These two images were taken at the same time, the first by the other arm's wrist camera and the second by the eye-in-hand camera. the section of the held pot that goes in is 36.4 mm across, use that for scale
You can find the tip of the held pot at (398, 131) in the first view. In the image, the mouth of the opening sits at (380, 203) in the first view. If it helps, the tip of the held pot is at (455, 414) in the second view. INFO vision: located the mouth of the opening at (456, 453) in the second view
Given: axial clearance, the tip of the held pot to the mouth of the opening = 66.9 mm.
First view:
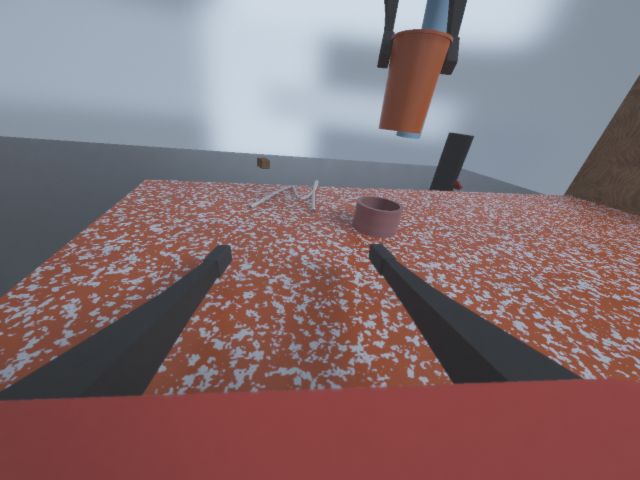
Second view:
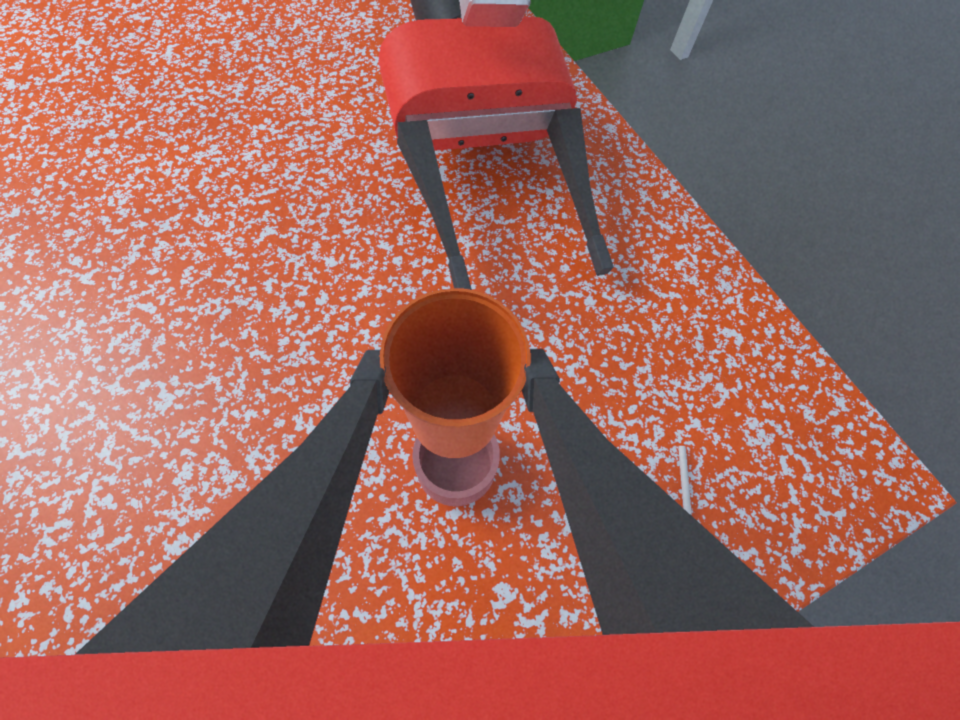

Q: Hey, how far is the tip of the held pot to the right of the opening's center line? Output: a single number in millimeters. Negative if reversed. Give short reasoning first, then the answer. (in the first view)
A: Leading end at (398, 131), opening at (380, 203)
Gap along the axis ≈ 66.9 mm
Pushed straight in, it lands at (380, 203)
Its miss has a component of 0.6 px right
Scale that way ≈ 1.0 px/mm
Offset = 0.6 / 1.0 = 0.6 mm
So: 0.6
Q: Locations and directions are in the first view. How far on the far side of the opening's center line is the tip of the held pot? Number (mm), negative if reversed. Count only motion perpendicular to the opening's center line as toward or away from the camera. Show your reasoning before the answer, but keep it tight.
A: The first view: leading end at (398, 131), opening at (380, 203)
The second view: leading end at (455, 414), opening at (456, 453)
Let g be the gap along the axis, d the offset away from the first view's camera, and s the offset to the right in the first view
s ≈ 0.6 mm
In the first view it looks 64.1 mm out along the axis: 0.96 g + 0.29 d = 64.1
In the second view it looks 15.9 mm out along the axis: 0.24 g - 0.97 d + 0.09 s = 15.9
Solving: g = 66.7 mm, d = 0.2 mm
So: 0.2
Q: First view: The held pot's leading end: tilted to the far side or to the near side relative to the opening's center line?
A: near side
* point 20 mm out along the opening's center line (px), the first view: (384, 183)
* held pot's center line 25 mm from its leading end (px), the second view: (455, 395)
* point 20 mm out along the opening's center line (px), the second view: (456, 443)
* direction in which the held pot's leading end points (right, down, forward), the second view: [-0.05, 0.39, 0.92]
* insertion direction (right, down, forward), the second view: [-0.05, 0.42, 0.91]
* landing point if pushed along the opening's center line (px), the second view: (455, 454)
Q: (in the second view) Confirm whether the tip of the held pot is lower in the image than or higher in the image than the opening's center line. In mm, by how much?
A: 0.4 mm lower
